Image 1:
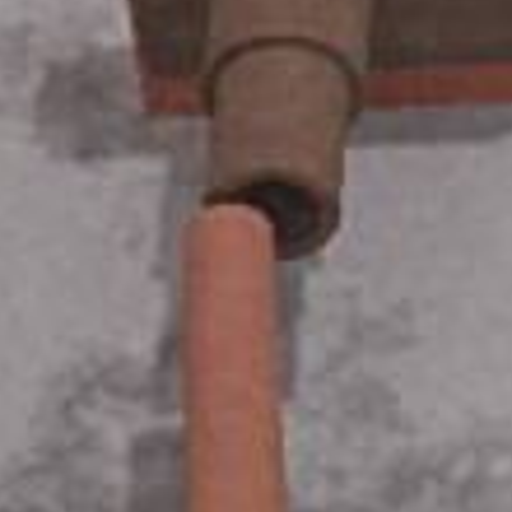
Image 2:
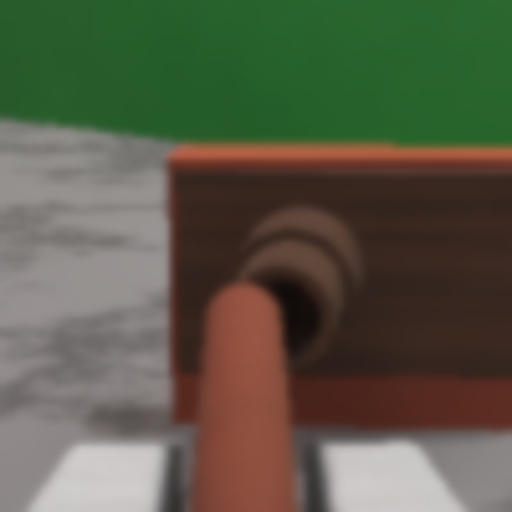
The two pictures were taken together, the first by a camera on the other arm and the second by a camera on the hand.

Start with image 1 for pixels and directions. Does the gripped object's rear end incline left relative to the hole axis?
No

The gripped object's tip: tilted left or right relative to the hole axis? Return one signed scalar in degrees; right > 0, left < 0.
-6
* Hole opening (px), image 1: (271, 217)
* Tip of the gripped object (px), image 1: (227, 237)
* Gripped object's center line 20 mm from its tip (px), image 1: (231, 362)
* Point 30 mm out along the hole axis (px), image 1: (253, 408)
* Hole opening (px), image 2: (279, 319)
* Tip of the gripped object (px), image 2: (243, 321)
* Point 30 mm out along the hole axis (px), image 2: (260, 362)
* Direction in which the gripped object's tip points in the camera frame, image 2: [0.02, -0.26, 0.97]
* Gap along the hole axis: 3 mm
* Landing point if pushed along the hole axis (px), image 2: (245, 316)
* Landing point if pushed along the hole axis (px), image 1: (229, 216)
